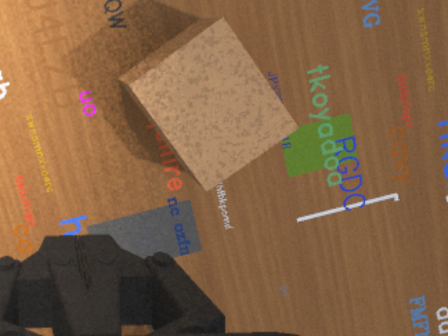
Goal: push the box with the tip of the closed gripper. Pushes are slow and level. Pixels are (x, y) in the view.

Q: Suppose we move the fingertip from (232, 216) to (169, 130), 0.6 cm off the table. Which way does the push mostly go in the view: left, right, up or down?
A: up

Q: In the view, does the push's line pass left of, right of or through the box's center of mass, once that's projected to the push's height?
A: Left of it

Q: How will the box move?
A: It slides, and turns clockwise by about 35° (seen from above).
